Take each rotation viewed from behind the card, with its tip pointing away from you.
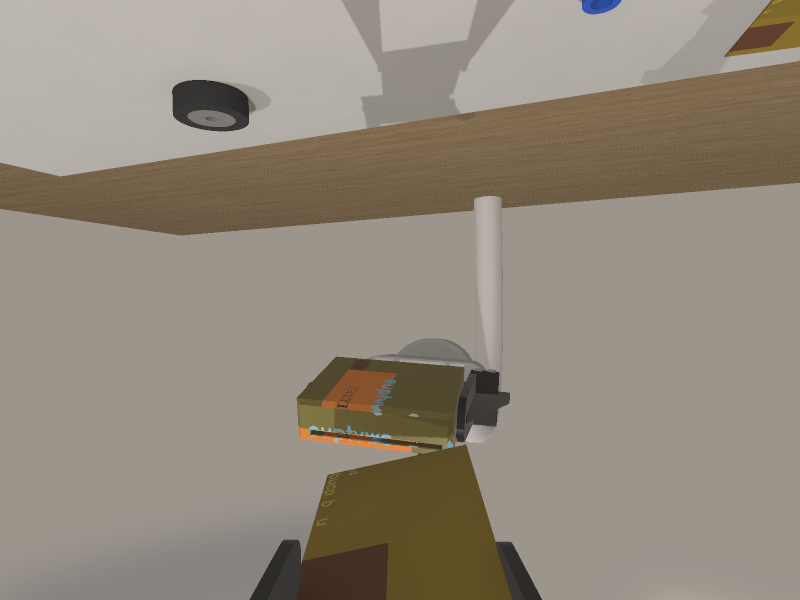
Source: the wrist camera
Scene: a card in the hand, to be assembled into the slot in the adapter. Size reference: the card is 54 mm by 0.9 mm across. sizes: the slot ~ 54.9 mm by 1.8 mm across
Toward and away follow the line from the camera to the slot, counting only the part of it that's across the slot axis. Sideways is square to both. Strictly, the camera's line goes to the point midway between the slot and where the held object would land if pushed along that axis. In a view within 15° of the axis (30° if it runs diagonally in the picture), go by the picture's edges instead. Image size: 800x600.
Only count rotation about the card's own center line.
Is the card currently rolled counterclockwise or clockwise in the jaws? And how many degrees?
13.8° counterclockwise

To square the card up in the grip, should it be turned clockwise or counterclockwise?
clockwise
